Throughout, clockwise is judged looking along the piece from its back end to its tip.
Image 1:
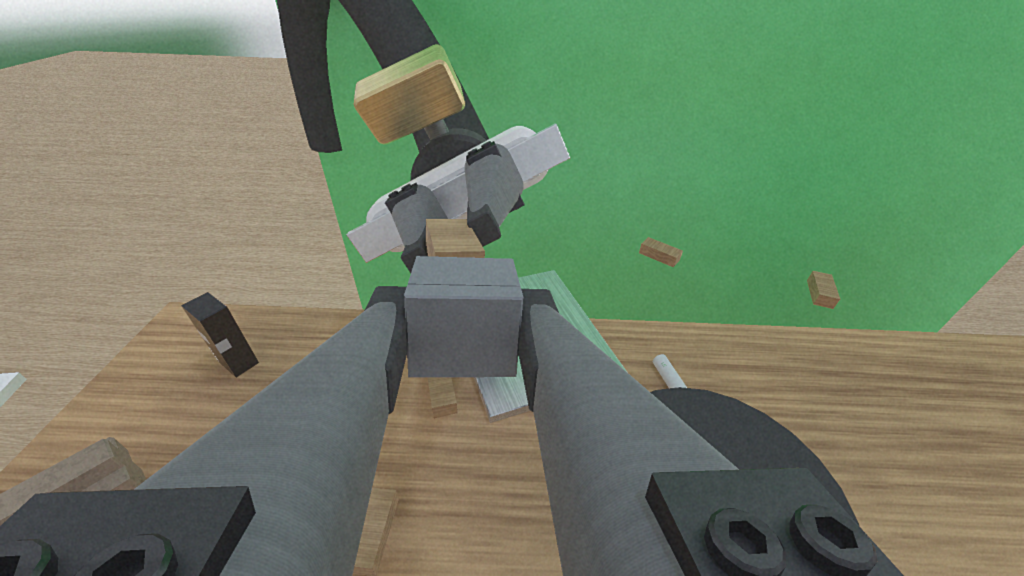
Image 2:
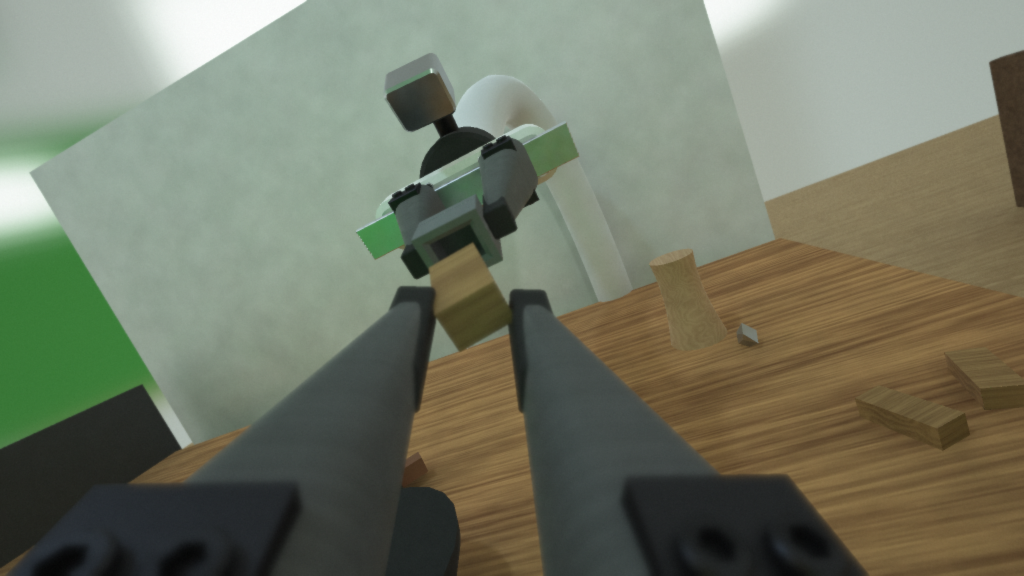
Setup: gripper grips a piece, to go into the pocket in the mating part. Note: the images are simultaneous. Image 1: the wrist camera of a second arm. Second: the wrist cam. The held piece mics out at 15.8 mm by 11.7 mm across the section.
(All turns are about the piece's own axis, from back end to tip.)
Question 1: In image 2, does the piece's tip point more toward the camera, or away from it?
away

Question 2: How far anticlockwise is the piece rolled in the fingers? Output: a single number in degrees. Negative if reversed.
31

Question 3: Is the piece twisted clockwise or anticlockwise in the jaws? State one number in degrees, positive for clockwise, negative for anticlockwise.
-31
